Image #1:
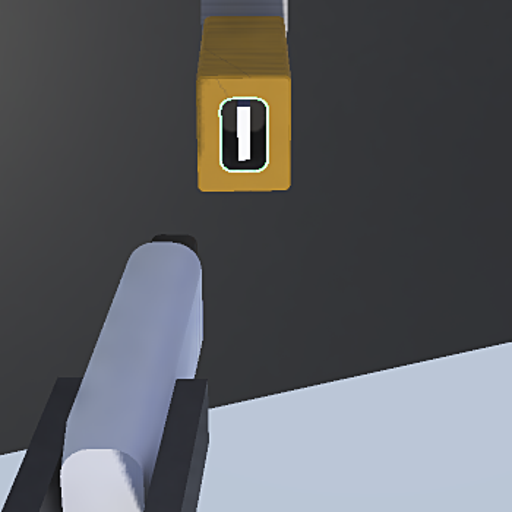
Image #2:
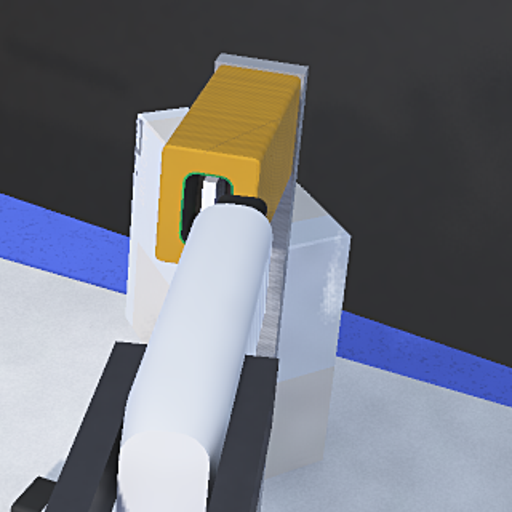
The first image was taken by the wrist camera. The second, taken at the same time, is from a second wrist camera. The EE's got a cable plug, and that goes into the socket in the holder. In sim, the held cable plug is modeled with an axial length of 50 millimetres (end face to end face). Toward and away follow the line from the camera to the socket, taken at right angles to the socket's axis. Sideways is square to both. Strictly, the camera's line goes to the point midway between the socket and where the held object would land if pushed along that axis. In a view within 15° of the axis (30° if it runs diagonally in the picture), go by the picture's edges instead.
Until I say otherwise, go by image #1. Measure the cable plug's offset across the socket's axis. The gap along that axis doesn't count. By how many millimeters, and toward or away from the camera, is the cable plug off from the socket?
12.2 mm away from the camera.

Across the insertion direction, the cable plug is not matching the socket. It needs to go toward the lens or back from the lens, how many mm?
Toward the lens, 12.2 mm.

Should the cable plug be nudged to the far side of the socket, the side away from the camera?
No

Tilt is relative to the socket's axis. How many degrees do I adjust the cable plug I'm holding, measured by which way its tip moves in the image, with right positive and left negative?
-5°

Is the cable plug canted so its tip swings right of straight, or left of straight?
Right

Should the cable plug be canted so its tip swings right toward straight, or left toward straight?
Left

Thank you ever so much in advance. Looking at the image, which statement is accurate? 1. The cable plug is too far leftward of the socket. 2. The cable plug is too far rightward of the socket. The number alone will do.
1
